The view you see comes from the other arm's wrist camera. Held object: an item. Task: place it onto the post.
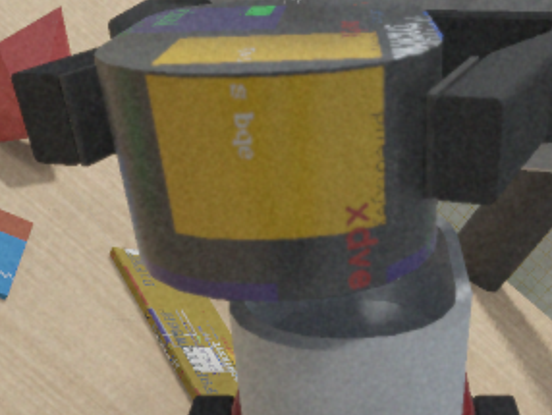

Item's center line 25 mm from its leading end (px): (279, 31)

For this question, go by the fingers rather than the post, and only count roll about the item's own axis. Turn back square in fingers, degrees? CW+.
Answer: +21°

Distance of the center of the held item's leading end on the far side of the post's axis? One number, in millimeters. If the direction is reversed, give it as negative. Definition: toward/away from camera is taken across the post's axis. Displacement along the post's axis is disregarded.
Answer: -1.1

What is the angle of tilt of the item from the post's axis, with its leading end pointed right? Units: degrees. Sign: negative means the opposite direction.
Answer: 1

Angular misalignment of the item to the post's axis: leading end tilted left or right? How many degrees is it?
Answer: Right, 1°
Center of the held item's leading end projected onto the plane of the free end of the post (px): (299, 266)
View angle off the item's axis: 70°
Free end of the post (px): (352, 261)

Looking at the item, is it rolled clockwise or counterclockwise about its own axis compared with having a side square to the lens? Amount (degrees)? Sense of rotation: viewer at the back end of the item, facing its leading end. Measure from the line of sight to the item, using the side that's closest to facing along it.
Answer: Clockwise, 5°
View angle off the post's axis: 66°
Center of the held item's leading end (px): (295, 210)
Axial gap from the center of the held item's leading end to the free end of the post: 9.3 mm

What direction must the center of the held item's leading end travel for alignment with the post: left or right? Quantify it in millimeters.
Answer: Right, 8.8 mm

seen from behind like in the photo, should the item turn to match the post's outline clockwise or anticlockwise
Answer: clockwise

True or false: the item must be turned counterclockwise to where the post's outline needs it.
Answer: False
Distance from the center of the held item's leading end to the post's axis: 8.9 mm
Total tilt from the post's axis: 1°
